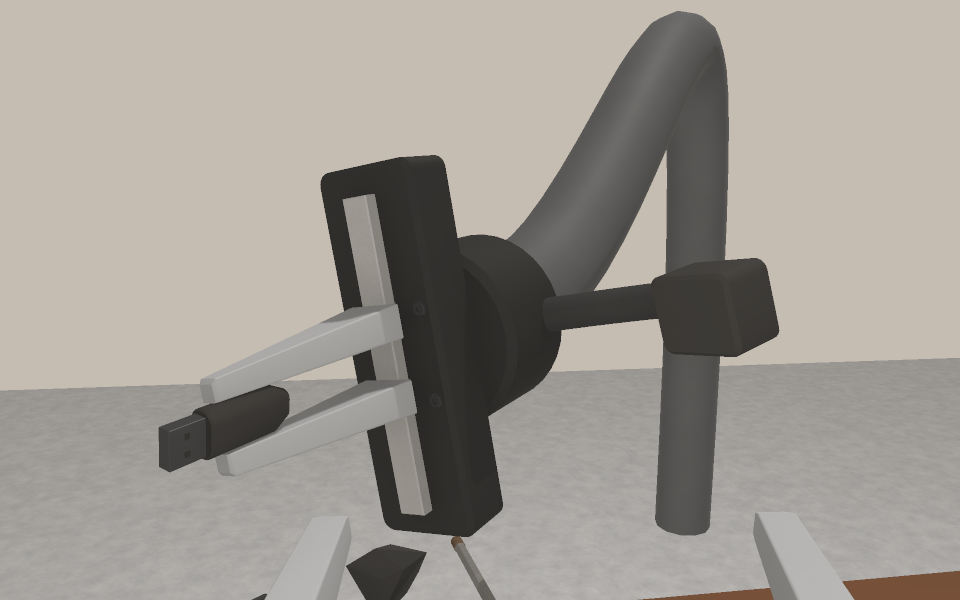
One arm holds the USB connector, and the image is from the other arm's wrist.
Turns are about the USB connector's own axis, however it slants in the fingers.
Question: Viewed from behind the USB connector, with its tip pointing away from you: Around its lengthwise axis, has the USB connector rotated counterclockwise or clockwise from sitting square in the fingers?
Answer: Counterclockwise
